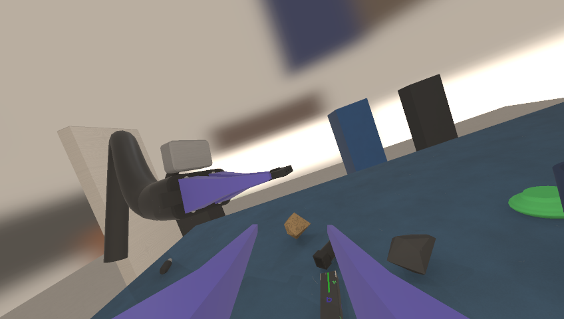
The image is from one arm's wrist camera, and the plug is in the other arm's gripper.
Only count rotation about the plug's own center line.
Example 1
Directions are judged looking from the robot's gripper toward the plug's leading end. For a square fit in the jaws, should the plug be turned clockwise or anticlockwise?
Anticlockwise
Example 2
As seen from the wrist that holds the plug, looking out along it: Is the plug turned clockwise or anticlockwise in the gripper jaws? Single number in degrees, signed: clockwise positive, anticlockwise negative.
11
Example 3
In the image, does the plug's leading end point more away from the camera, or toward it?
Toward
